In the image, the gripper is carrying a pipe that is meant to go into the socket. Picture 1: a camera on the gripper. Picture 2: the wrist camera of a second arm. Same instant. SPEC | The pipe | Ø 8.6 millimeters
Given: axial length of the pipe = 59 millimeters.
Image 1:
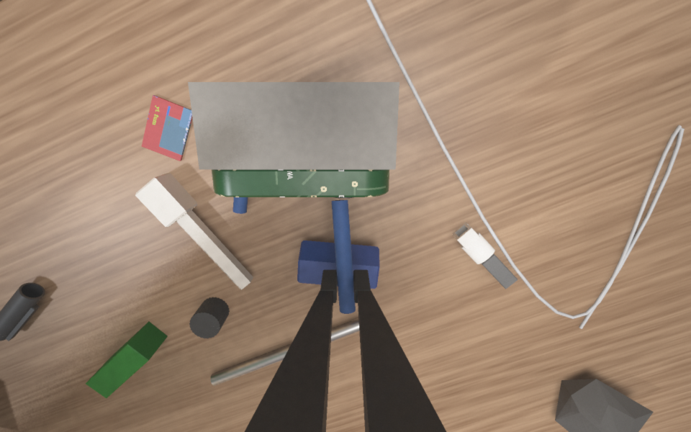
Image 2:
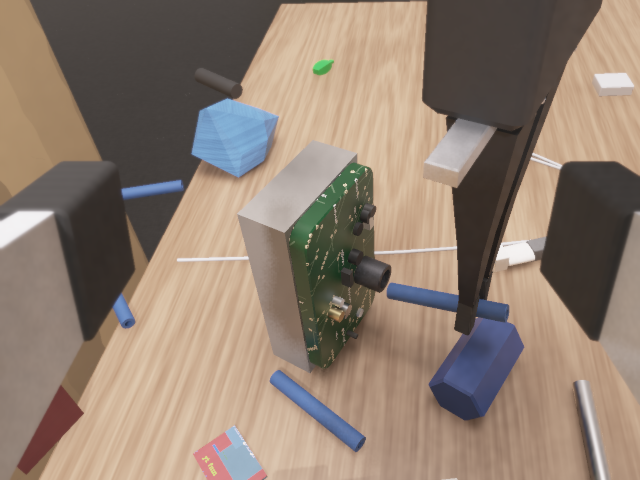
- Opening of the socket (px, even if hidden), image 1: (343, 194)
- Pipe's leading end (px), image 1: (339, 200)
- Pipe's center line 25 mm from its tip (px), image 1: (343, 247)
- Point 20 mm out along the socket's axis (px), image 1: (344, 232)
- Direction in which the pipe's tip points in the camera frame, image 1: [-0.07, -0.99, -0.09]
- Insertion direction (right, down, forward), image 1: [0.00, -0.95, -0.30]
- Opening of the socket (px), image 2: (385, 279)
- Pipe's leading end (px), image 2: (390, 290)
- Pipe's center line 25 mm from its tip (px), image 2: (436, 299)
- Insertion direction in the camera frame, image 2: [-0.84, -0.33, 0.43]
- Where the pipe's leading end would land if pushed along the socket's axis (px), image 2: (383, 287)
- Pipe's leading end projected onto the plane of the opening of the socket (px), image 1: (339, 192)

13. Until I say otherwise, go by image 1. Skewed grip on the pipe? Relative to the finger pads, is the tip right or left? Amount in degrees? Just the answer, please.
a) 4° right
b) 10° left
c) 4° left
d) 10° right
c

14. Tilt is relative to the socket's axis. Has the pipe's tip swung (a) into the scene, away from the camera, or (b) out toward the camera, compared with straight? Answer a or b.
a

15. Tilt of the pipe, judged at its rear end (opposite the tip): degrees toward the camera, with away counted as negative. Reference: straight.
12°

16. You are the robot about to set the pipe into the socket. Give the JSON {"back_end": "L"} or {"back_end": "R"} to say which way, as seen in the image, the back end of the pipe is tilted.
{"back_end": "R"}

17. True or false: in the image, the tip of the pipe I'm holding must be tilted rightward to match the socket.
True

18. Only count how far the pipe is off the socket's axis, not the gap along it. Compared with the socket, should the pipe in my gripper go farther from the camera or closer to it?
It should go closer to the camera.

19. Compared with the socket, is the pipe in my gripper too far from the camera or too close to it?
It's too far from the camera.

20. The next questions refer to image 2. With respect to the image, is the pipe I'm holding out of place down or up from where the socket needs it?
down

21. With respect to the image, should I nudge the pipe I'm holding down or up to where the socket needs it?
up
